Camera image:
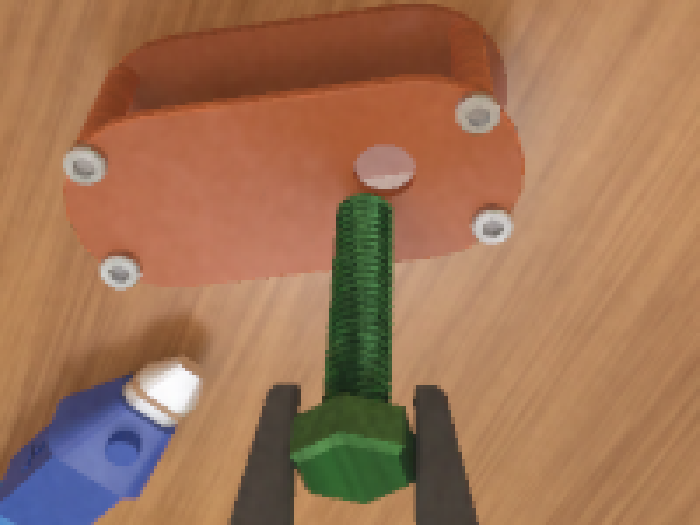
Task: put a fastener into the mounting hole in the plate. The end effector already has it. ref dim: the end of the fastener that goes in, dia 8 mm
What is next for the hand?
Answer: Tilt the fastener's rear end 11.7° closer to the camera, pivoting on its leading end. Move the fastener 3 mm right and 4 mm closer to the camera. Then guide it straight in.
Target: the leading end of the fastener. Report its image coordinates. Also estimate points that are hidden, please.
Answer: [365, 211]
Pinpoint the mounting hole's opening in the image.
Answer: [385, 171]
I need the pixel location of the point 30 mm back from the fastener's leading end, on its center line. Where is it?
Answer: [356, 408]
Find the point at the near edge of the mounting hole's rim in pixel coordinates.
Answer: [385, 144]
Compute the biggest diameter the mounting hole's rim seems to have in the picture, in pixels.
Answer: 63 px
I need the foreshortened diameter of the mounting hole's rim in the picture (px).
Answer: 52 px
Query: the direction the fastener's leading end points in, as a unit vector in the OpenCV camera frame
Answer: [0.02, -0.64, 0.77]
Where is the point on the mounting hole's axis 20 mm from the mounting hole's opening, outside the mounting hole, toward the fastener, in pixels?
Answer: [385, 263]
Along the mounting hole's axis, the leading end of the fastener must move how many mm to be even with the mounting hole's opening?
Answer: 4 mm
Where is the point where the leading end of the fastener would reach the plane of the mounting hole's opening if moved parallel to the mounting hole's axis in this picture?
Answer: [365, 193]
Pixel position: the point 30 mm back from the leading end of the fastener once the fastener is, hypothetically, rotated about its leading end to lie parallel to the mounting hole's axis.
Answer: [361, 371]
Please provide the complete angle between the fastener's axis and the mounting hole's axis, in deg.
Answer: 11.8°
